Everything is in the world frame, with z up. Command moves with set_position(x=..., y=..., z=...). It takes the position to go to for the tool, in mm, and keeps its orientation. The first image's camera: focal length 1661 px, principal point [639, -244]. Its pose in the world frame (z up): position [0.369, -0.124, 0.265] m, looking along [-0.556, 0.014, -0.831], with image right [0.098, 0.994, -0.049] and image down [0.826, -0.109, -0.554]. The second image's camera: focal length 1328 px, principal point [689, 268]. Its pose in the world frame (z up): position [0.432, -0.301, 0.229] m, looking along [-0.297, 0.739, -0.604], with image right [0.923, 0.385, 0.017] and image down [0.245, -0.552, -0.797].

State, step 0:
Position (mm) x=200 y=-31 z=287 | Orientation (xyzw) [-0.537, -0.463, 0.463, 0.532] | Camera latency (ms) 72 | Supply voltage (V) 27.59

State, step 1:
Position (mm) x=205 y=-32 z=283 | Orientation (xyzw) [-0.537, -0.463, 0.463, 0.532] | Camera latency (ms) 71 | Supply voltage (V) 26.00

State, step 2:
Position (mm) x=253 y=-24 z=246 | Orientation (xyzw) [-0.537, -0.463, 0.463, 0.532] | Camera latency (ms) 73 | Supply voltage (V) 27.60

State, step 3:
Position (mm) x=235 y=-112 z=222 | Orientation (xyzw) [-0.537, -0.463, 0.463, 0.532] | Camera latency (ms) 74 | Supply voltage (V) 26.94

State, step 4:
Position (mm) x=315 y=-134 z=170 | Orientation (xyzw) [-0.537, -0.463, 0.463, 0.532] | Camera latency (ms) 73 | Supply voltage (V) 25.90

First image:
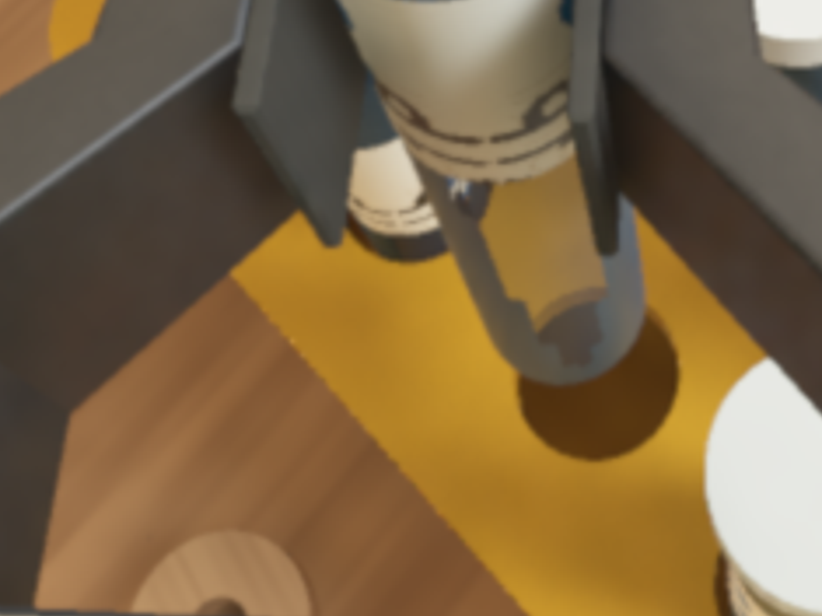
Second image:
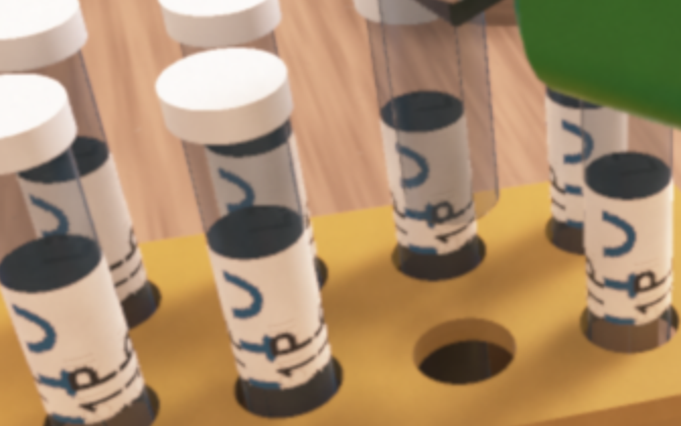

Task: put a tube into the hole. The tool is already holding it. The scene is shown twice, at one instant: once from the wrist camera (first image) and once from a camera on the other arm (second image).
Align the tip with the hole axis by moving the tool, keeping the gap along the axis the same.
set_position(x=313, y=-133, z=170)
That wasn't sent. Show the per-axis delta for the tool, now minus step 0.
x=115 y=-103 z=-117
